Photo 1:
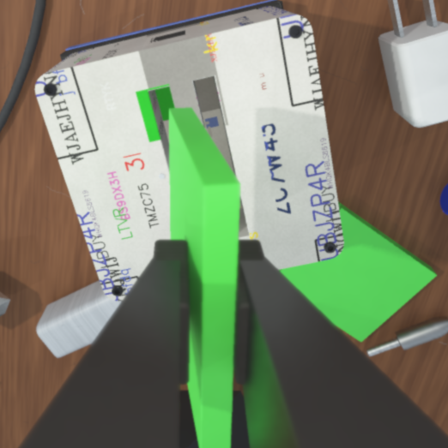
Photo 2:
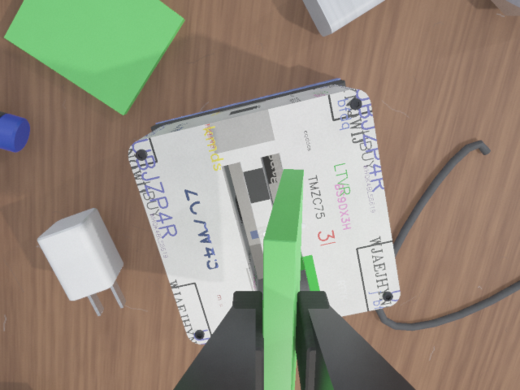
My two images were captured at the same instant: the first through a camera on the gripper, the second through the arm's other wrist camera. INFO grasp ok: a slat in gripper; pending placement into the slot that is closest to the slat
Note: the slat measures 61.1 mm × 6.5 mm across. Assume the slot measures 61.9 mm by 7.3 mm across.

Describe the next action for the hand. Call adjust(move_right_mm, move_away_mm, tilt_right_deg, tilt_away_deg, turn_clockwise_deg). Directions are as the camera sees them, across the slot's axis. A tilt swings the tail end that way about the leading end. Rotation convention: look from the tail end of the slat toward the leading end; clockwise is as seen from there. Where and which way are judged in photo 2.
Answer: adjust(0.0, 0.3, 8, 0, -13)

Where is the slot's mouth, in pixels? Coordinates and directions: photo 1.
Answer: (180, 172)

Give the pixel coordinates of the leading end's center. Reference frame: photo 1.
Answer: (180, 205)

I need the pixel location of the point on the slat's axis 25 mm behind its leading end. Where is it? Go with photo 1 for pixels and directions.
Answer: (193, 249)

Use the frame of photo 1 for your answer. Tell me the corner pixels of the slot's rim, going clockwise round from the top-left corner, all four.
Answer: (148, 91), (169, 86), (209, 244), (189, 248)

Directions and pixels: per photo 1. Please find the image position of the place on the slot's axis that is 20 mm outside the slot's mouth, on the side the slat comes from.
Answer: (180, 198)

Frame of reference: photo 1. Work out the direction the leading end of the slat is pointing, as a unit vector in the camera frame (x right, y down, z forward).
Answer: [-0.14, -0.28, 0.95]

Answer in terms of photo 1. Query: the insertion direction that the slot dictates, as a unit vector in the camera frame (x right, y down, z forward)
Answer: [0.00, -0.30, 0.95]

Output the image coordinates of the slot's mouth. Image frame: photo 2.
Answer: (286, 229)

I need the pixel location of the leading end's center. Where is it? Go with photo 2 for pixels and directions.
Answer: (291, 255)

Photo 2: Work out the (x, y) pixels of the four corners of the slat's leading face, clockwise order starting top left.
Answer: (283, 168), (303, 169), (298, 331), (280, 329)

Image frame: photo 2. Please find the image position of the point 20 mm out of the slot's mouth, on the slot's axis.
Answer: (290, 250)

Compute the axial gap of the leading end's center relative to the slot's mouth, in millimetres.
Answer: 24.0

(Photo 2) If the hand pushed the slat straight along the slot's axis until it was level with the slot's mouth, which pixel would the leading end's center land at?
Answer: (286, 228)

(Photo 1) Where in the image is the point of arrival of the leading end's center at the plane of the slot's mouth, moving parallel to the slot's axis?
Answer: (180, 172)

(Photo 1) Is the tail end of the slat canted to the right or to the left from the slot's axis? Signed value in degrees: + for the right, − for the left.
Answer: 8

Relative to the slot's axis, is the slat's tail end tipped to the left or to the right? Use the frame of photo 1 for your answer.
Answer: Right
